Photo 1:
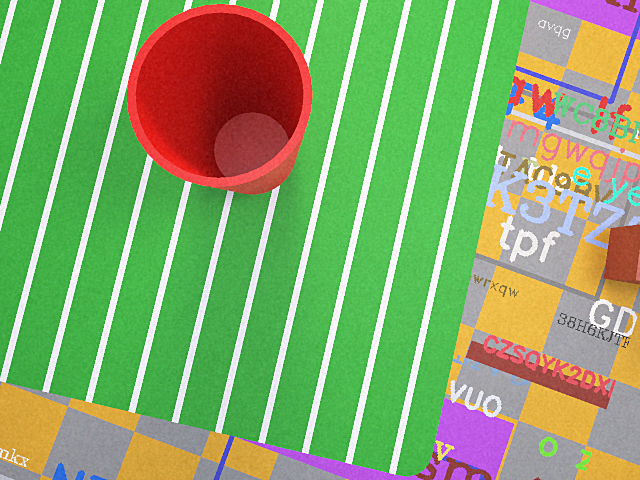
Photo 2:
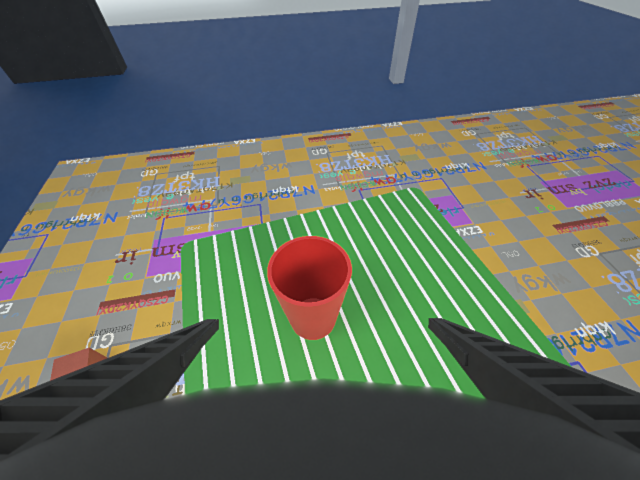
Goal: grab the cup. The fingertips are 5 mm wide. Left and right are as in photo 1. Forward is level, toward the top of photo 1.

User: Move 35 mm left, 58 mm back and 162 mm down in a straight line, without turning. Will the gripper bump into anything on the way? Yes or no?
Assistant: No
